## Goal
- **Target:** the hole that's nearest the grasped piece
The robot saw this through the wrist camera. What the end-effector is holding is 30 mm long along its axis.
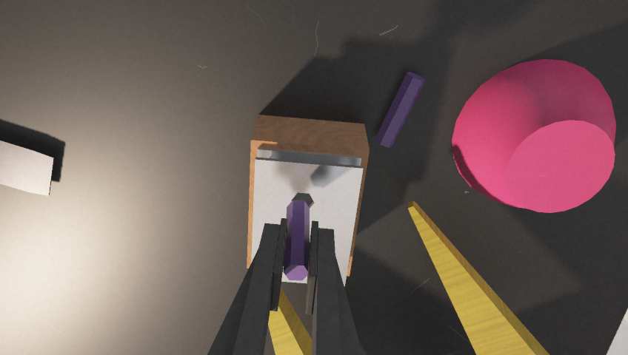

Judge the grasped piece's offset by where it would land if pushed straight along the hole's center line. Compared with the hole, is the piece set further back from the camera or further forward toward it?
Further forward

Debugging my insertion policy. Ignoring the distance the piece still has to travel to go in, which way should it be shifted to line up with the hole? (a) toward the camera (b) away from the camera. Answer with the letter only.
b

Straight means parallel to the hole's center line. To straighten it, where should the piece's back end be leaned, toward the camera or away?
It should be leaned toward the camera.

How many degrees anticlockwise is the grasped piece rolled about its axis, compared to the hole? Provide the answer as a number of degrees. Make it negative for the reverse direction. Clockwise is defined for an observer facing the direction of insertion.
0.0

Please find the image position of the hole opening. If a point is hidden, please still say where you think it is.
[302, 201]

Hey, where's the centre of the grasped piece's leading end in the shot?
[298, 207]

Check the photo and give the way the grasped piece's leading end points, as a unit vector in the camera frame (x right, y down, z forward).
[0.00, -0.62, 0.79]

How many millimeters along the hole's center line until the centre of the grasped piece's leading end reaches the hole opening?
8.0 mm

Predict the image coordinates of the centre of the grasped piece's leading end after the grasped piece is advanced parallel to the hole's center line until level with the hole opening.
[298, 196]

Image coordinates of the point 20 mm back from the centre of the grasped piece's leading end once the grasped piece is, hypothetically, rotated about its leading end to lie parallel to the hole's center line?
[295, 241]
